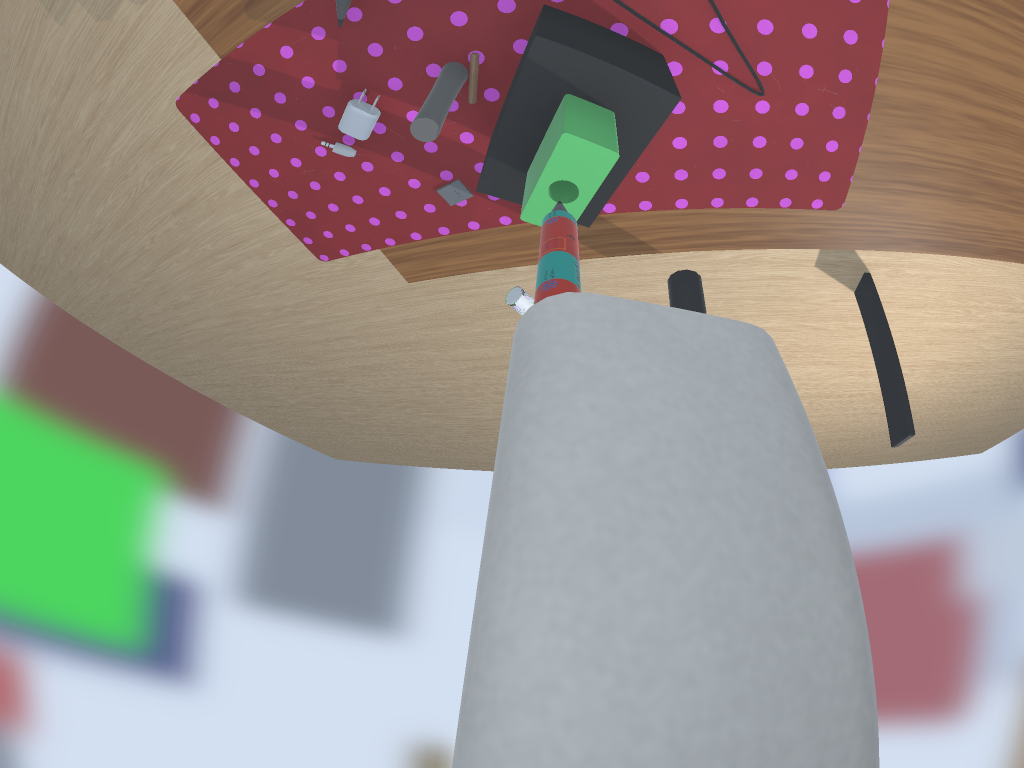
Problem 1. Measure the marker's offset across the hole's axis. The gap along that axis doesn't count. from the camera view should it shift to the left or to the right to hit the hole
to the right

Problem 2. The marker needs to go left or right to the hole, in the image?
Right

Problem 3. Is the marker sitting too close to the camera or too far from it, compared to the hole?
Too close

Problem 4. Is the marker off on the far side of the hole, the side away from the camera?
No

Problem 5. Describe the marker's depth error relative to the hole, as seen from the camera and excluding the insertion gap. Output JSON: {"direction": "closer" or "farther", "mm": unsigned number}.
{"direction": "closer", "mm": 6}

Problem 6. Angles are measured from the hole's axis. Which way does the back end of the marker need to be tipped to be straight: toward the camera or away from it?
The back end needs to be tipped away from the camera.
